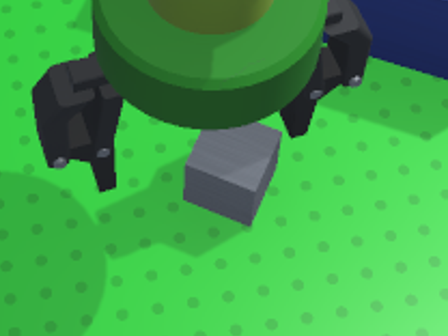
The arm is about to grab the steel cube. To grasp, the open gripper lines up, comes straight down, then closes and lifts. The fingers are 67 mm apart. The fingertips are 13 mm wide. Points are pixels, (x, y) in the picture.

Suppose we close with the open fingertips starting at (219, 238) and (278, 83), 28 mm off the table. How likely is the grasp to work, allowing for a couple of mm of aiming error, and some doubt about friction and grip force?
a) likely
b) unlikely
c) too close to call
c
